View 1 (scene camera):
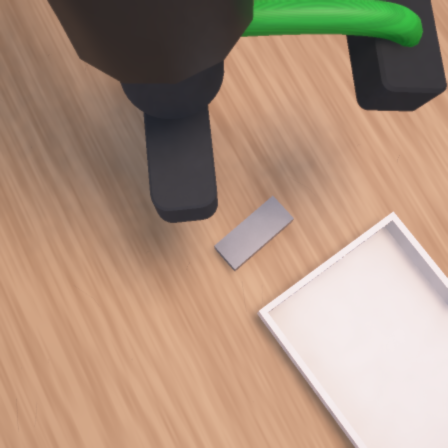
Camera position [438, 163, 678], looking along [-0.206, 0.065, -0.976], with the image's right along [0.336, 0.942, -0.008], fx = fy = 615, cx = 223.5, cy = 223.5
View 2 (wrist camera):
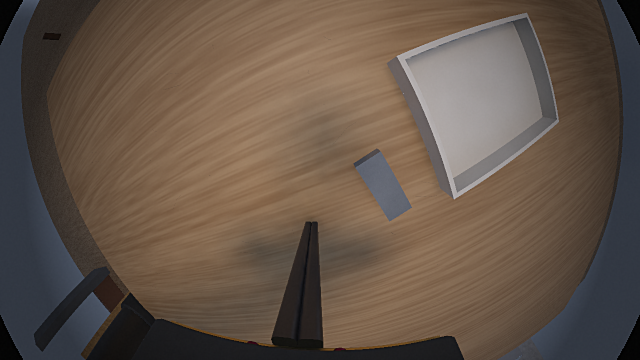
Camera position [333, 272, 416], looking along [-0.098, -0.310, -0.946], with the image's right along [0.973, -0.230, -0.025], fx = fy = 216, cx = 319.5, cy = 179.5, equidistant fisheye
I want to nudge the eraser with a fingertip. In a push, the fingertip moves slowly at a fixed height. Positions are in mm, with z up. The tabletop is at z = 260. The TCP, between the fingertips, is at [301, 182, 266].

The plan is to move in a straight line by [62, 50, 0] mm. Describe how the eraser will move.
It slides, and turns clockwise by about 40° (seen from above).
